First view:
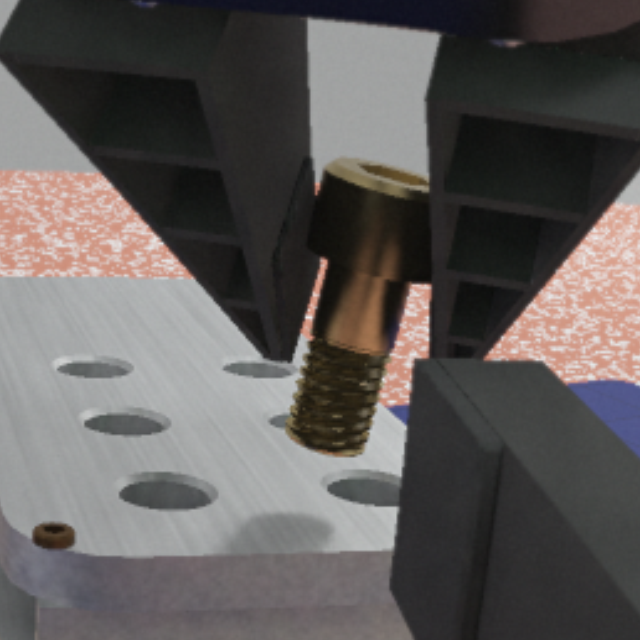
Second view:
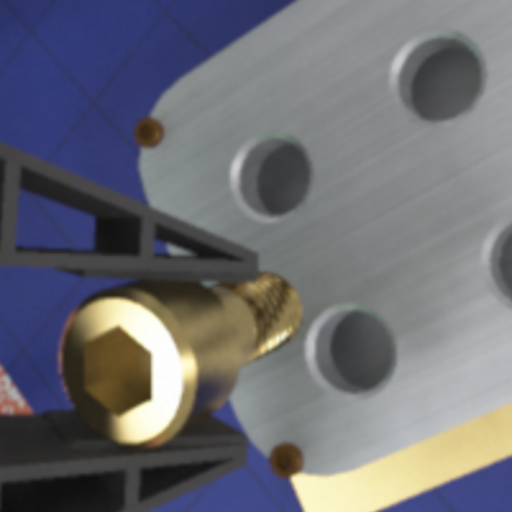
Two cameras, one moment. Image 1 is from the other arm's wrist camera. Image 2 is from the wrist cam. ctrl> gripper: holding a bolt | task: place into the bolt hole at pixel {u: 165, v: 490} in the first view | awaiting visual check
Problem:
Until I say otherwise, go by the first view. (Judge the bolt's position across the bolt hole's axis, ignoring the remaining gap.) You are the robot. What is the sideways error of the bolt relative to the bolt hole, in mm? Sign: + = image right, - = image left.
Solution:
+21.4 mm

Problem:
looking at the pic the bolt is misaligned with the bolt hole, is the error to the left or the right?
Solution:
to the right

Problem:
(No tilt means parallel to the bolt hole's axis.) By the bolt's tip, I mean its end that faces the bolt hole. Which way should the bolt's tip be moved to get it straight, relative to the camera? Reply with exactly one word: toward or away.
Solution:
toward

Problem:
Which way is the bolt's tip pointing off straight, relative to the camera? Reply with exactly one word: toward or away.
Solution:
away

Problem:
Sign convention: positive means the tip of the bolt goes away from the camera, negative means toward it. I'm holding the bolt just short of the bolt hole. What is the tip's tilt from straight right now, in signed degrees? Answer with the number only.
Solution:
2

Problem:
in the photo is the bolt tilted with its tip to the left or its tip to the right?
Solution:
left
